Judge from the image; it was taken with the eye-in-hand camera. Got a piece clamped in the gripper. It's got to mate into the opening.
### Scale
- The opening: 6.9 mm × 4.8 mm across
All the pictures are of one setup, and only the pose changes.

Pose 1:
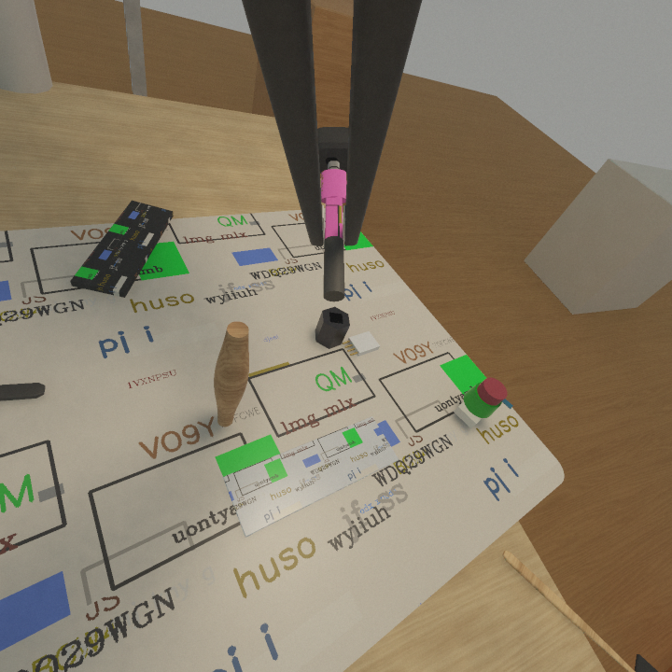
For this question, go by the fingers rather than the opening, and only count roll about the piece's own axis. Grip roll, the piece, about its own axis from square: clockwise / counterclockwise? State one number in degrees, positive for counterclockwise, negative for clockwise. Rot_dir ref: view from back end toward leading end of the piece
0
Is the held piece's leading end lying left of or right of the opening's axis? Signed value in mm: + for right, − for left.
1.2
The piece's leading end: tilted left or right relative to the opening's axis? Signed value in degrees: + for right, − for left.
0
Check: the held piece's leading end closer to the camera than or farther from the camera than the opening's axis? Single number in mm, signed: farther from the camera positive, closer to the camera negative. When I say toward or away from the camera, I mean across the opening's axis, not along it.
-0.3

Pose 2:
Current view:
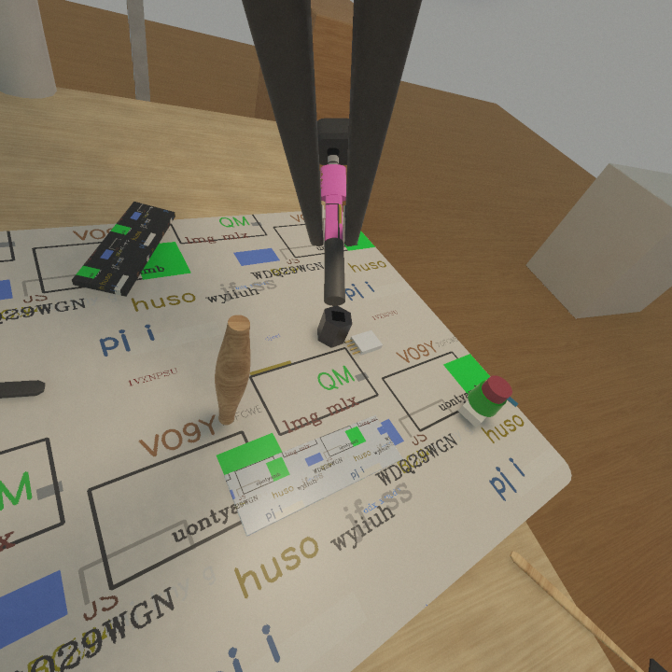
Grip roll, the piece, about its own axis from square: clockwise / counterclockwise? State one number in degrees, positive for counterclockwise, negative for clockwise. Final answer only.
0
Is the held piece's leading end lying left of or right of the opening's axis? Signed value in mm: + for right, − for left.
0.0
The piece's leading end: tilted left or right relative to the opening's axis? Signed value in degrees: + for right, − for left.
0
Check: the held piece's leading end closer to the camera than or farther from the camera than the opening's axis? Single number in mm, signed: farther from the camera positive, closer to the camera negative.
-0.4

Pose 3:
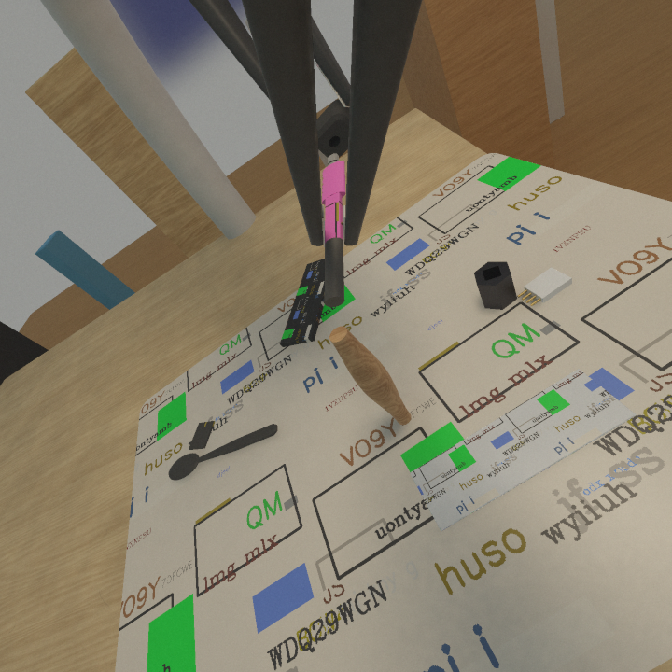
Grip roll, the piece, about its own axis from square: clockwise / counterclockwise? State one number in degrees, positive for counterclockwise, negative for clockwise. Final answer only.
29
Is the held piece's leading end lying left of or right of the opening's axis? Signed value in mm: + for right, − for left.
-0.3
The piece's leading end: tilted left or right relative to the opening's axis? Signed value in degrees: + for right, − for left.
-2
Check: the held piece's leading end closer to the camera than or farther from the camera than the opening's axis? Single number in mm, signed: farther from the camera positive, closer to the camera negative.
3.0

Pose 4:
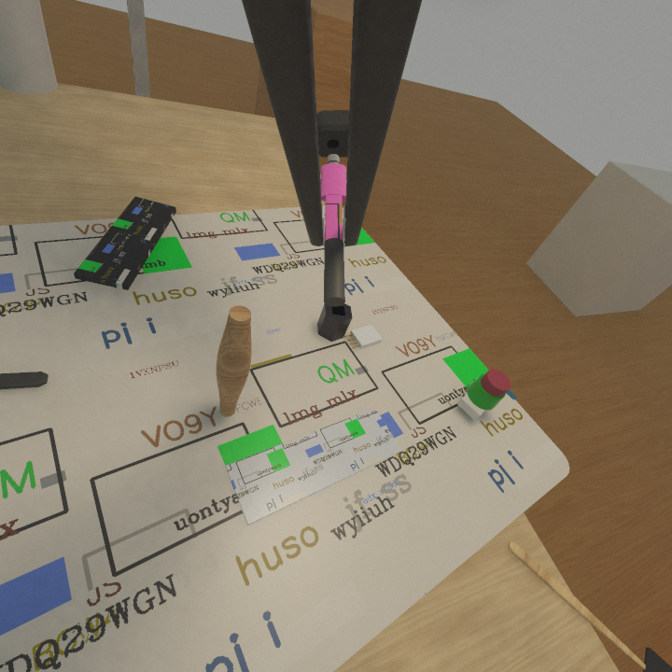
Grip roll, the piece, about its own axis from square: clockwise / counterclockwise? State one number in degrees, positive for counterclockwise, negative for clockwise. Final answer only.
0
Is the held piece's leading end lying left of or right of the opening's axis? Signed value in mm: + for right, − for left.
0.0
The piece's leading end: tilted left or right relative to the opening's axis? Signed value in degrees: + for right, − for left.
0
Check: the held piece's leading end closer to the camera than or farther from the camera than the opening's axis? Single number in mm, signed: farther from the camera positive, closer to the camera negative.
0.0

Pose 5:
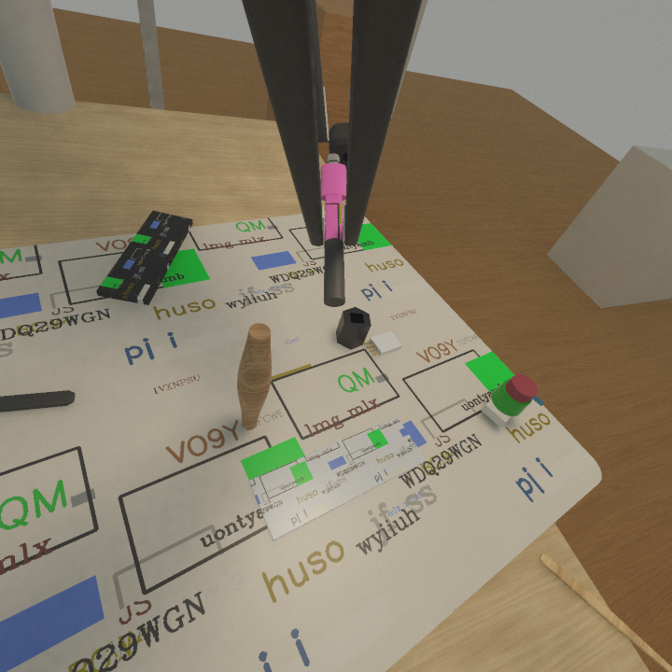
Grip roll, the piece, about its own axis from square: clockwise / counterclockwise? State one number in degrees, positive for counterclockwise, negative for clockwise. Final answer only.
0
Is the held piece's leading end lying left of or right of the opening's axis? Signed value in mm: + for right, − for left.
-8.2
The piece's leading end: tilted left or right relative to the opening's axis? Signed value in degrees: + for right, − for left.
0
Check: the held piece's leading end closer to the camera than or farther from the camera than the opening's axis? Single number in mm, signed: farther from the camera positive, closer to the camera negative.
-1.9

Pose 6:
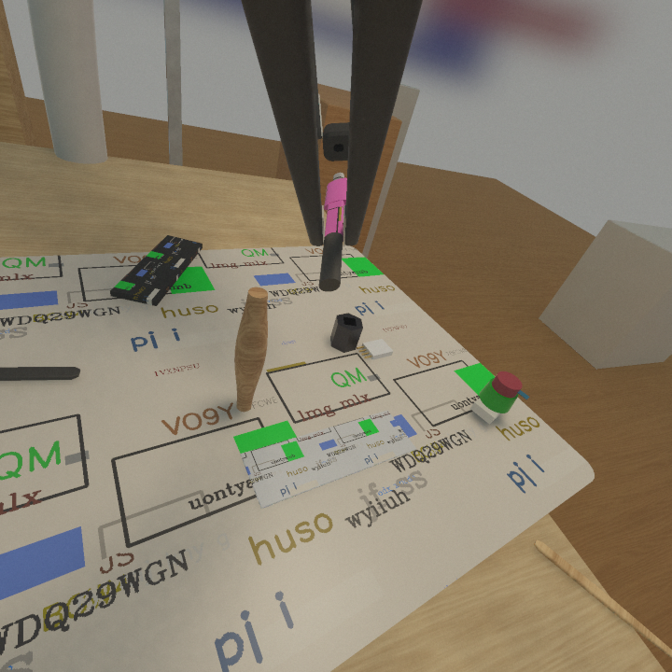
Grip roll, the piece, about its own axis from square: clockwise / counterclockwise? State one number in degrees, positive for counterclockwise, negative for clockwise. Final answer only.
18
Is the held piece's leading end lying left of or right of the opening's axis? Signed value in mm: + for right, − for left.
-0.2
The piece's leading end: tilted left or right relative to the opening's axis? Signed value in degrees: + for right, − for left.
2
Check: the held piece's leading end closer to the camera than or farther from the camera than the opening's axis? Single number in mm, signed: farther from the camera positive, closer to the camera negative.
-3.7

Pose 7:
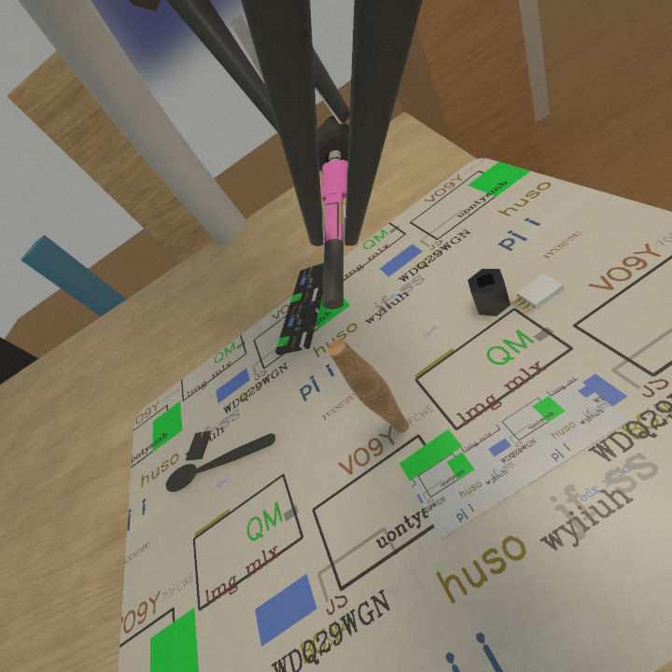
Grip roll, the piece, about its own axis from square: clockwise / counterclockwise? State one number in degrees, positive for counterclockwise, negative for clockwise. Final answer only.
12
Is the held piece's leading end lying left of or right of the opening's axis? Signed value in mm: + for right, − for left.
2.6
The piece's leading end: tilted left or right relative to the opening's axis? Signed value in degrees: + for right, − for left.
1
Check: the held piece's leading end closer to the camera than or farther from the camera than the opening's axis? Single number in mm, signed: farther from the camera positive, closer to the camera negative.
-4.1

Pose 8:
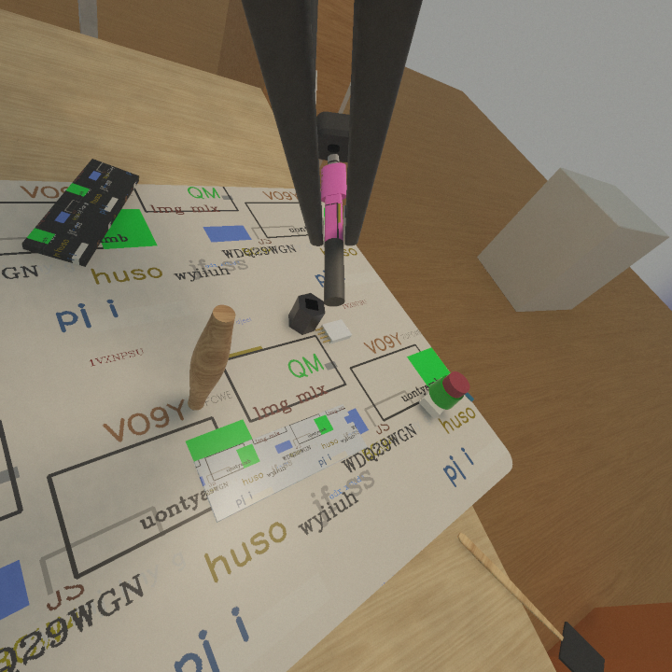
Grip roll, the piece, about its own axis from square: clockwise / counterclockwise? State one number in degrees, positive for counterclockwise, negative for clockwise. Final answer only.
12
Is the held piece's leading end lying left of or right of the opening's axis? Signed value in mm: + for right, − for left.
-0.3
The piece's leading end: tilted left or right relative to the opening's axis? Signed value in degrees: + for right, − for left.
0
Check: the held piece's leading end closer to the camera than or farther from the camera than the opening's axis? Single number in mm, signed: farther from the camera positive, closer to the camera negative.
1.6
